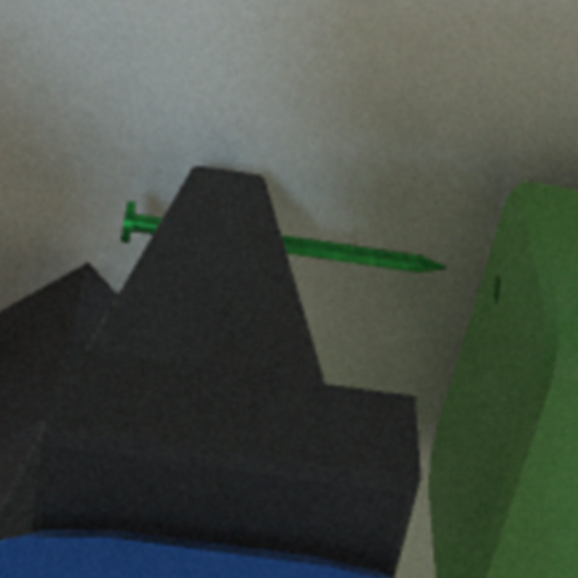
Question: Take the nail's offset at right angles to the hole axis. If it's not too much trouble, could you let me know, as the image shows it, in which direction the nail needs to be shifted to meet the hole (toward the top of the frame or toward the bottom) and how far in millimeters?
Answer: Toward the bottom of the frame, 2 mm
